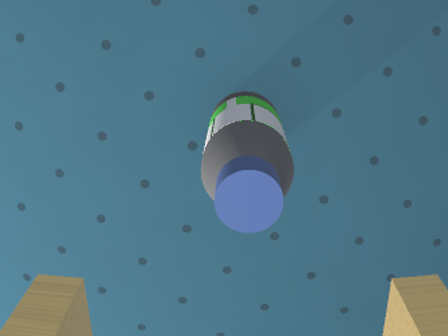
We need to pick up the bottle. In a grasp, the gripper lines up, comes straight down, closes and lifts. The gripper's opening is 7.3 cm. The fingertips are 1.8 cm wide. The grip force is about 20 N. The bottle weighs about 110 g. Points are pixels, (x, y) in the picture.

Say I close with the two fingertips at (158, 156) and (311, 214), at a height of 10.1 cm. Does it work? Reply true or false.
true
